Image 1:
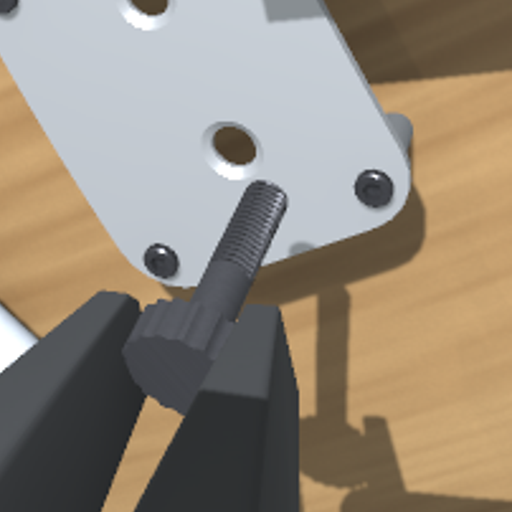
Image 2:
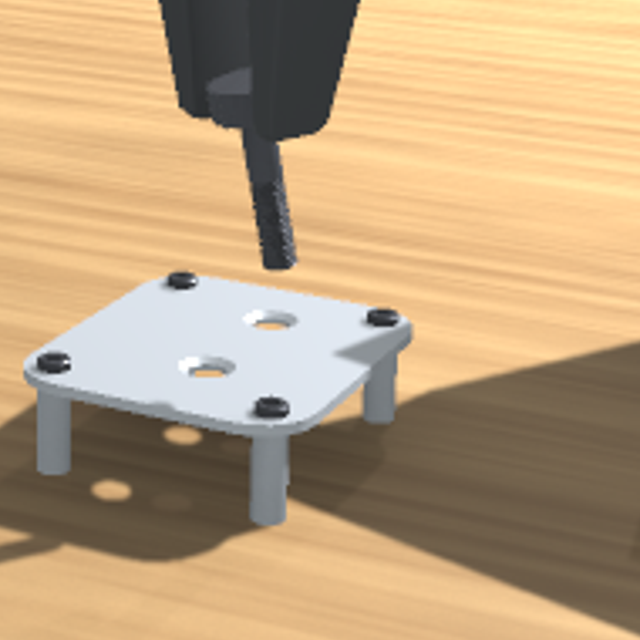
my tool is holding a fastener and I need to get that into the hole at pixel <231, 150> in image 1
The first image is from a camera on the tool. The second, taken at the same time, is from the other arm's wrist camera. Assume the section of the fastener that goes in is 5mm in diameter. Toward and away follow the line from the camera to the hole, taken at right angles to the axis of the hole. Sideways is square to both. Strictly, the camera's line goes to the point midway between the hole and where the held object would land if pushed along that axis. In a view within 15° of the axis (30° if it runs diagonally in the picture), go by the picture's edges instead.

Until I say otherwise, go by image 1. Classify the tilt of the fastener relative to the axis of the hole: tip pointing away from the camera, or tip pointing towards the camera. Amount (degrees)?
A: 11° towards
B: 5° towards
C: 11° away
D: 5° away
A
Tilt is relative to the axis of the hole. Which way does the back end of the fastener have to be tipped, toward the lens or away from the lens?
Toward the lens
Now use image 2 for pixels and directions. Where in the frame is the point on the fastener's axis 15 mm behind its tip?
(263, 163)
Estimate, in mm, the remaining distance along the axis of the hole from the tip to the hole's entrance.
17.2 mm
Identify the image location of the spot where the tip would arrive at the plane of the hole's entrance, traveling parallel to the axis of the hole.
(276, 381)
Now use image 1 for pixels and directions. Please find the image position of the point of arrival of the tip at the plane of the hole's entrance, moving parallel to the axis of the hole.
(304, 124)
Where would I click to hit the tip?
(267, 196)
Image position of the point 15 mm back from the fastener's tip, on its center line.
(222, 291)
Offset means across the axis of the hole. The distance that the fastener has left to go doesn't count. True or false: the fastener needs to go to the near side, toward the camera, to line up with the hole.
False
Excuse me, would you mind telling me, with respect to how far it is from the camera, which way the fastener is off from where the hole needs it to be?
Too near the camera
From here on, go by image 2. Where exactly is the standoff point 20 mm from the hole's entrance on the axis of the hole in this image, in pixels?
(210, 233)
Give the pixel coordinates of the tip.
(280, 264)
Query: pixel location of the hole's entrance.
(207, 366)
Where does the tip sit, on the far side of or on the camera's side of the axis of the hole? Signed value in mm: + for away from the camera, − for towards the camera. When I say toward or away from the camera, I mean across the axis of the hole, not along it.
-4.6
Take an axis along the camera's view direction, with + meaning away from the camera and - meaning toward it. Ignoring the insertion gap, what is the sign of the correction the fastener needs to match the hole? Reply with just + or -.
+
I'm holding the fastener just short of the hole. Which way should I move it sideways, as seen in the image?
Left.
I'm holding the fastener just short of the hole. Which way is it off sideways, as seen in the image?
Right.
